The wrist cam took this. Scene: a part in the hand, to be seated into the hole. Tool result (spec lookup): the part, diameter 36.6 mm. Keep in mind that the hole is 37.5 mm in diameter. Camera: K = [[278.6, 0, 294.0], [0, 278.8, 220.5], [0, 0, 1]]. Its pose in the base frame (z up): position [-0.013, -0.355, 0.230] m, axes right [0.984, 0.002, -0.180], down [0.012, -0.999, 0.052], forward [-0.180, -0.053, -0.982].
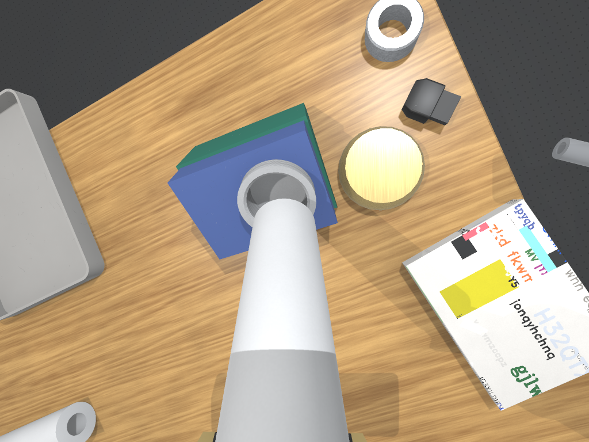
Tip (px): x=284, y=225
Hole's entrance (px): x=276, y=203
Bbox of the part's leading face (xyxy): [253, 198, 314, 249]
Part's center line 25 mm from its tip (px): x=284, y=252
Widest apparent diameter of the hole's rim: 61 px
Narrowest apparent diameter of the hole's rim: 53 px
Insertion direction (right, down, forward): [0.00, -0.54, 0.84]
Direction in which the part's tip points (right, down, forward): [-0.03, -0.55, 0.83]
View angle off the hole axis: 29 deg
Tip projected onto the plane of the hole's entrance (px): x=284, y=215
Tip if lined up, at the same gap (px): x=275, y=212
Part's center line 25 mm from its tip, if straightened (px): x=283, y=252

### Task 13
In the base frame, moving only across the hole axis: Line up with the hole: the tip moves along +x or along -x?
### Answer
-x

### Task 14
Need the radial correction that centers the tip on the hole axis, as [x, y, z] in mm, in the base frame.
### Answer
[-3.9, 7.6, 5.1]

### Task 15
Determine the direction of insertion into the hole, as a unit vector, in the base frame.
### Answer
[-0.16, 0.49, -0.85]

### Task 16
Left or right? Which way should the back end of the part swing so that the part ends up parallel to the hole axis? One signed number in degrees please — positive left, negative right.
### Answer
1

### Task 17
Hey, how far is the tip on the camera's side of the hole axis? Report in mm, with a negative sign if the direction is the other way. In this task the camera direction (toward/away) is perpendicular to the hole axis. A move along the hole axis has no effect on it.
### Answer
-8.3

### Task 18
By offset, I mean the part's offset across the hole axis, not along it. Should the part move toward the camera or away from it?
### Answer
toward

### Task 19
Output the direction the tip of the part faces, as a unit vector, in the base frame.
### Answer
[-0.18, 0.51, -0.84]

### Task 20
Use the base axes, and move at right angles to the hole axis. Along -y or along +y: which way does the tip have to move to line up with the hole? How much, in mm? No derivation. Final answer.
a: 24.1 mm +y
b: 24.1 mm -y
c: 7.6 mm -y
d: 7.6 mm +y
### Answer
d

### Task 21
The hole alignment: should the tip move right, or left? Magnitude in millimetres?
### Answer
5.5 mm left

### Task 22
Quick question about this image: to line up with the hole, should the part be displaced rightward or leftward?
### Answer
It should be displaced leftward.
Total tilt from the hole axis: 2 deg
